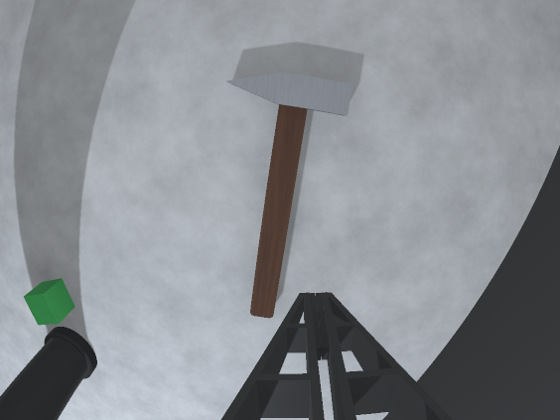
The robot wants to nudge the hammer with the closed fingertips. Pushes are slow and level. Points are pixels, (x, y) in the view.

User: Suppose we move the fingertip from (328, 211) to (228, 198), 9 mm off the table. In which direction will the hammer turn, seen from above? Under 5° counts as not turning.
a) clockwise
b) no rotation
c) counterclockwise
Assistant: a
